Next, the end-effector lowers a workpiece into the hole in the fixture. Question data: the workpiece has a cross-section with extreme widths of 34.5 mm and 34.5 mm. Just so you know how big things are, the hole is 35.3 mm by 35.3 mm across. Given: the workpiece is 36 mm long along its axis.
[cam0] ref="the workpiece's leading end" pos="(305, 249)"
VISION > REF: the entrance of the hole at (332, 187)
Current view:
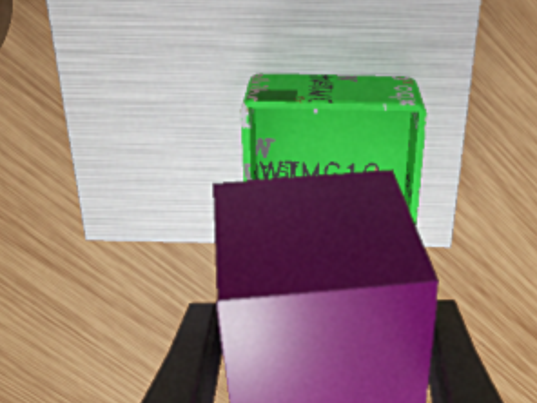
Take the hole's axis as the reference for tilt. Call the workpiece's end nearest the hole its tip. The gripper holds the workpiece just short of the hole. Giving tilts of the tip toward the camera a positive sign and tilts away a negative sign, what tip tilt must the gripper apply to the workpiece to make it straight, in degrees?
-6°

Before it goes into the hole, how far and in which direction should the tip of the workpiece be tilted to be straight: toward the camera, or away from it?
6° away from the camera
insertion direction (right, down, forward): [-0.01, -0.53, 0.85]
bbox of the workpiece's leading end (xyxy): [212, 168, 392, 321]
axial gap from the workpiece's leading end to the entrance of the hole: 16.9 mm
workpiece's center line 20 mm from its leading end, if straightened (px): (303, 303)
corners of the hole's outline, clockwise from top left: (248, 107), (419, 111), (406, 259), (253, 256)

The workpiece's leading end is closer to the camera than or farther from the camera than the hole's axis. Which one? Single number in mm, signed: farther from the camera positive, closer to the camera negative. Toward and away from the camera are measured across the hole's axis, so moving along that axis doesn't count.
6.1

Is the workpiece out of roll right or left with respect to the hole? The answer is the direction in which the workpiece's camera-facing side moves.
left

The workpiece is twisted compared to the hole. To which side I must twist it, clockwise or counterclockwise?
Clockwise
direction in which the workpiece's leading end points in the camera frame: [-0.15, -0.61, 0.78]

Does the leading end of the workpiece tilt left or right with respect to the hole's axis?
left

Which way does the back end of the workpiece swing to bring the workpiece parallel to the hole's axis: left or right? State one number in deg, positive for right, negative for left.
-8
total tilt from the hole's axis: 10°
